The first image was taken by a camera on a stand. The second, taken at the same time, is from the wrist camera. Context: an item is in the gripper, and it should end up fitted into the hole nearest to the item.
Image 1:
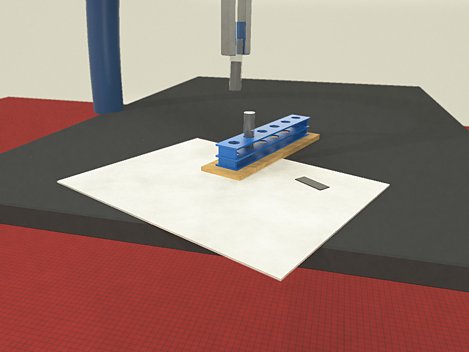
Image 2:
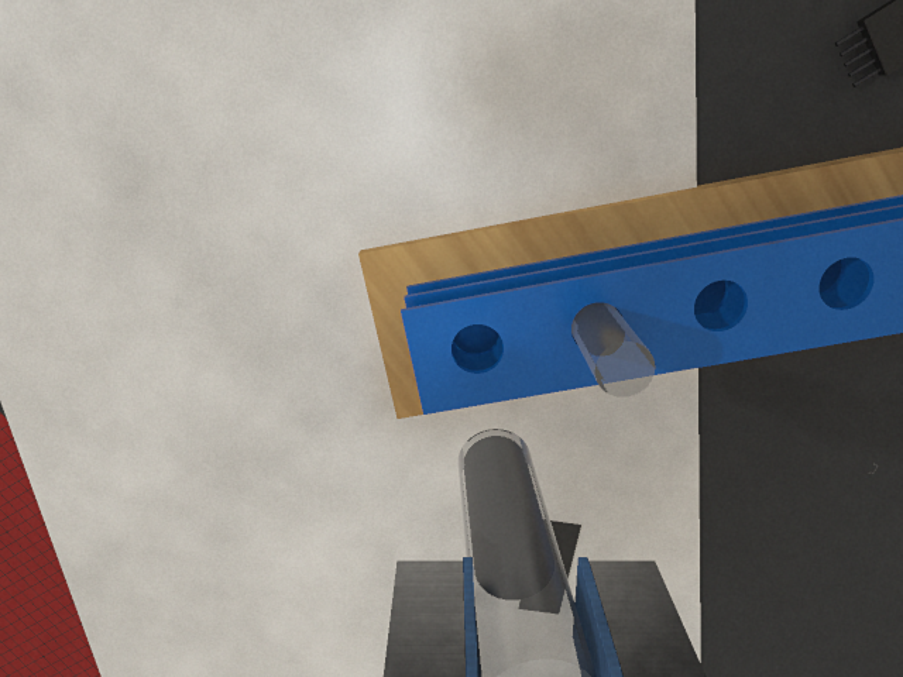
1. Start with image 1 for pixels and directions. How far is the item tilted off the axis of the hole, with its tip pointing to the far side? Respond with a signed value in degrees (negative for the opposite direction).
-1

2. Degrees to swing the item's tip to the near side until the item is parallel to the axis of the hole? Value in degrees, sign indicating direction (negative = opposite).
-1

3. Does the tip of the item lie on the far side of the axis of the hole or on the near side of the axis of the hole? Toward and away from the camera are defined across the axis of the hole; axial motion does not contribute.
Far side

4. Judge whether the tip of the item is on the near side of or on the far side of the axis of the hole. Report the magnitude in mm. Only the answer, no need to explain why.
1 mm to the far side

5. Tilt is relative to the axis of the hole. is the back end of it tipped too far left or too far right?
right
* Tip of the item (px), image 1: (235, 90)
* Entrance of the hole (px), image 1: (234, 142)
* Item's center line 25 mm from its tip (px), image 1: (235, 69)
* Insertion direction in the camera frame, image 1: [-0.01, 0.93, 0.36]
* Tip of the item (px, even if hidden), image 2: (494, 459)
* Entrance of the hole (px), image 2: (477, 349)
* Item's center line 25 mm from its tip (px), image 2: (507, 531)
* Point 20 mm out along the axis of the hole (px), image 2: (480, 373)
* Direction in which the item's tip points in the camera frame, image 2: [-0.04, -0.33, 0.94]
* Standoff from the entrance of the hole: 69 mm
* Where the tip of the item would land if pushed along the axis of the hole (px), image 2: (480, 347)
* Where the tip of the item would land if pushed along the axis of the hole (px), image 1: (234, 142)
